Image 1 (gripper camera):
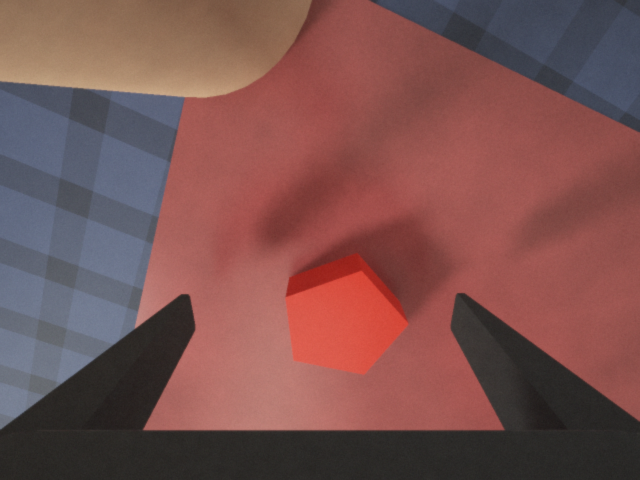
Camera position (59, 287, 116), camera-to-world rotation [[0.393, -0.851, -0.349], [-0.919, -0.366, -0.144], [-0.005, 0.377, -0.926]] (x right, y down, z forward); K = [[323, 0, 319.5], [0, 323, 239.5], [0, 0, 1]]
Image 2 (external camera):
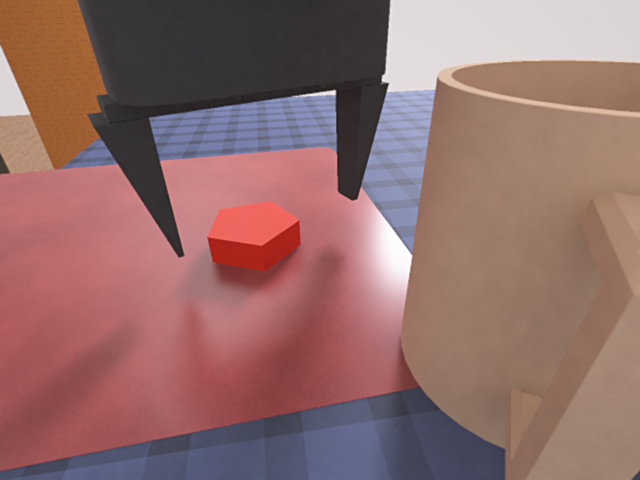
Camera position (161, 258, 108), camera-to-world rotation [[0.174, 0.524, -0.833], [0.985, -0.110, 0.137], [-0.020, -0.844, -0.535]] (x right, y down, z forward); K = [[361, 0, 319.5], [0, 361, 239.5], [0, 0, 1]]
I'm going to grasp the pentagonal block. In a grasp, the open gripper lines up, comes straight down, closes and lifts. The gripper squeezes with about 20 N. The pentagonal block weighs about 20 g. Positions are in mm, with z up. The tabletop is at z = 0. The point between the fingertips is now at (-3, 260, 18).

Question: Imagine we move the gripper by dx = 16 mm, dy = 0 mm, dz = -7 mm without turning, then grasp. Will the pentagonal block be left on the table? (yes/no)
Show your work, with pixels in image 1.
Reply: Open fingertips: (211, 265) and (469, 264)
Their height above the table: 11 mm
Way in: clear.
The fingers overlap it by 5 mm from their tips.
They meet a corner or a slope.
That's too steep for friction to hold.
Answer: yes
